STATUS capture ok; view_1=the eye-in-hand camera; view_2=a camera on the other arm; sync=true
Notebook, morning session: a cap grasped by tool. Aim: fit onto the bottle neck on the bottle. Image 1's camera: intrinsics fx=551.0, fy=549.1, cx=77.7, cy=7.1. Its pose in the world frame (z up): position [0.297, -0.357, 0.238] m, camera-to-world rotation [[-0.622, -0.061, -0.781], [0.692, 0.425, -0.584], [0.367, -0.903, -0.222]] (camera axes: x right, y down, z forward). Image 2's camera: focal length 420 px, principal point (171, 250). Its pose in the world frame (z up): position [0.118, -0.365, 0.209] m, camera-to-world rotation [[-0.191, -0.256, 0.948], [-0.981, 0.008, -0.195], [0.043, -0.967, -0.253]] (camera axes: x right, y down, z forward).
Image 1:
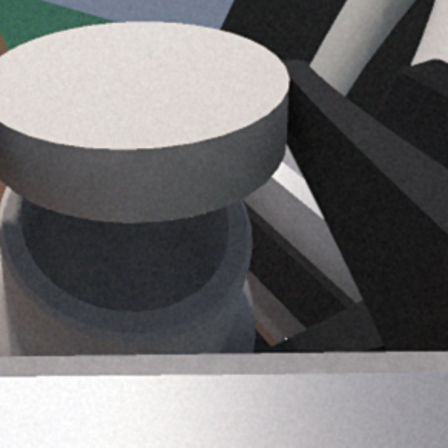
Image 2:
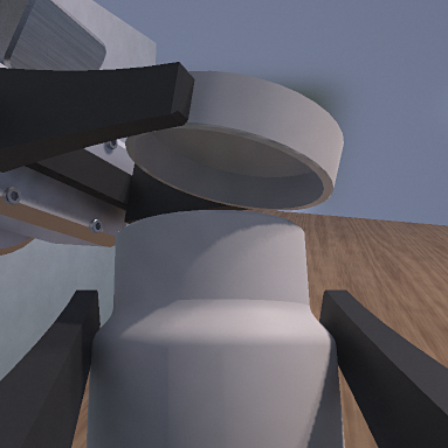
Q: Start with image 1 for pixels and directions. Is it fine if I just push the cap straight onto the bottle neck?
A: No. Swing the cap's tail end 6° right and 14° towards the camera, pivoting on its leading end. Move the cap 5.5 mm towards the camera. Then guide it straight on.
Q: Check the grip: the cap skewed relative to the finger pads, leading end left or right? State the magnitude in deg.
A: 4° right
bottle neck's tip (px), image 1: (123, 209)
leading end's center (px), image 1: (132, 128)
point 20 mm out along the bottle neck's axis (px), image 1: (129, 126)
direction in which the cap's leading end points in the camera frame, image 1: [0.07, 0.96, 0.28]
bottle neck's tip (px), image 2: (208, 237)
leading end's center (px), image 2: (224, 175)
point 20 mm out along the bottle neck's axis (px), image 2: (206, 160)
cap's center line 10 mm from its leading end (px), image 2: (234, 137)
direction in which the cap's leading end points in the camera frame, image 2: [-0.26, 0.96, -0.14]
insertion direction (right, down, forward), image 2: [0.00, 0.98, -0.22]
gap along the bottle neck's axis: 14.4 mm
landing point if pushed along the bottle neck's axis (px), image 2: (226, 233)
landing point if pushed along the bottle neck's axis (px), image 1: (127, 185)
